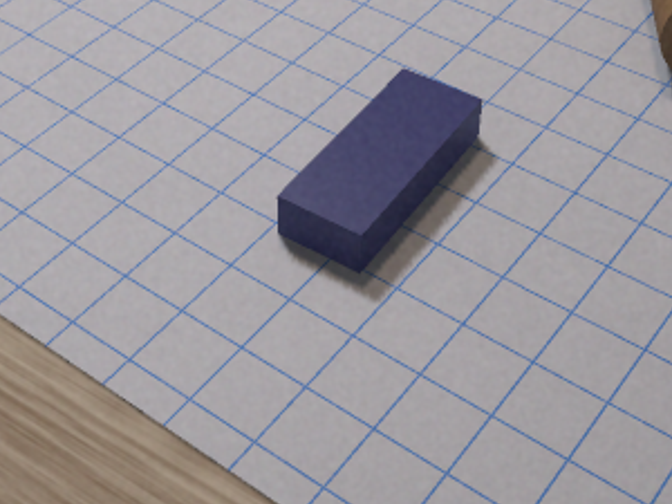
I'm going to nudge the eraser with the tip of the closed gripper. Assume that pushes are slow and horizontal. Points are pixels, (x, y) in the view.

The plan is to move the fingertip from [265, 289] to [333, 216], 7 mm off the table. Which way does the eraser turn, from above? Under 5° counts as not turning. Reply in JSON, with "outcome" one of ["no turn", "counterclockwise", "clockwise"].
{"outcome": "no turn"}
